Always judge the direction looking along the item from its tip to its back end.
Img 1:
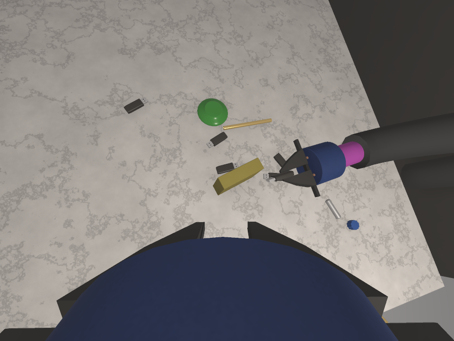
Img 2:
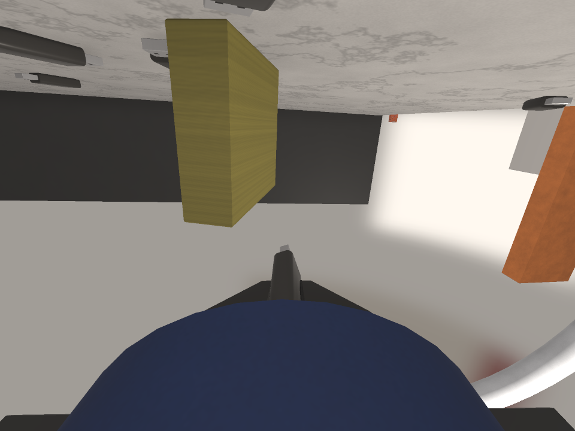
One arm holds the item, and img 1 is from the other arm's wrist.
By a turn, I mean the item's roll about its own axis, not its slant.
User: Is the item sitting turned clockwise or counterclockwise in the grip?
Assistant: Clockwise
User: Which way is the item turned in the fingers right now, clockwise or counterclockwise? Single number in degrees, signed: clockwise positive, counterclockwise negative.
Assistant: 17.8
